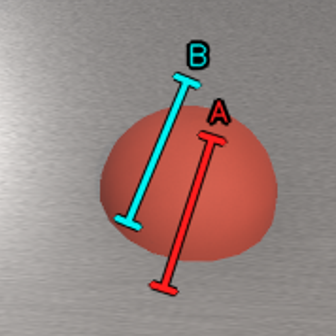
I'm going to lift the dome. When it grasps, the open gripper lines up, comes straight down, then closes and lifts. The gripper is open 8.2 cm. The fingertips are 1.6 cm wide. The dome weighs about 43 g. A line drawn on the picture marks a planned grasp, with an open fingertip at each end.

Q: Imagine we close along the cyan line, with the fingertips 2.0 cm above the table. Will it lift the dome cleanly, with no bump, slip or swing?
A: No.
